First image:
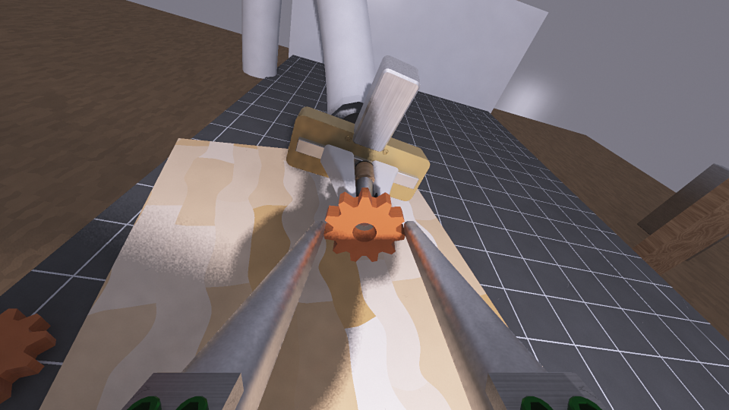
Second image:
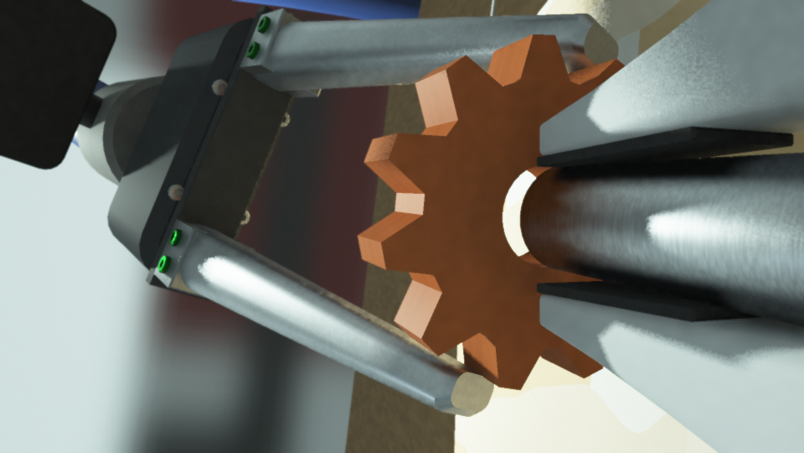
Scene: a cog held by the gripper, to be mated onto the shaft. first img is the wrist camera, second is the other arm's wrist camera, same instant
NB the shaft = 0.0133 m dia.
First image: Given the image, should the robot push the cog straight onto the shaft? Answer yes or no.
Yes. It's lined up and straight, so guide it straight on.

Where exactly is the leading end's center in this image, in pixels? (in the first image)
(364, 221)

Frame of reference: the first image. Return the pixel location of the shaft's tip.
(364, 219)

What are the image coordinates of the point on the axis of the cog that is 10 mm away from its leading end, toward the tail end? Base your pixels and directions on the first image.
(364, 231)

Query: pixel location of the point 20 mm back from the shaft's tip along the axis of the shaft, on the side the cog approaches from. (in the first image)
(364, 241)

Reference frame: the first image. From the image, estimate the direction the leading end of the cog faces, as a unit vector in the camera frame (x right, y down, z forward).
[0.00, -0.54, 0.84]

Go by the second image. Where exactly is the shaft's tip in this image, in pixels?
(556, 216)

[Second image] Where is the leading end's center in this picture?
(548, 215)

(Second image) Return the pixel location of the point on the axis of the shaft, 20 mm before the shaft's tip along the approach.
(485, 210)

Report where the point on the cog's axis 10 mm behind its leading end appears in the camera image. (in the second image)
(510, 212)

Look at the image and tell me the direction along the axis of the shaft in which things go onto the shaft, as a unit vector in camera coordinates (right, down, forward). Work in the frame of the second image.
[0.33, 0.07, -0.94]

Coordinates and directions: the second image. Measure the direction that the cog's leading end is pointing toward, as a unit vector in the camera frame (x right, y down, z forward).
[0.33, 0.07, -0.94]

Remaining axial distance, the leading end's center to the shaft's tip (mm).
1.8 mm

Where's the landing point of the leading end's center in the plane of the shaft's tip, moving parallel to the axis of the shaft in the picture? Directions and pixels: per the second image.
(556, 216)

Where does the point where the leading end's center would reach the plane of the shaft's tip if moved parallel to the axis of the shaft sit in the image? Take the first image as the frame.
(364, 219)
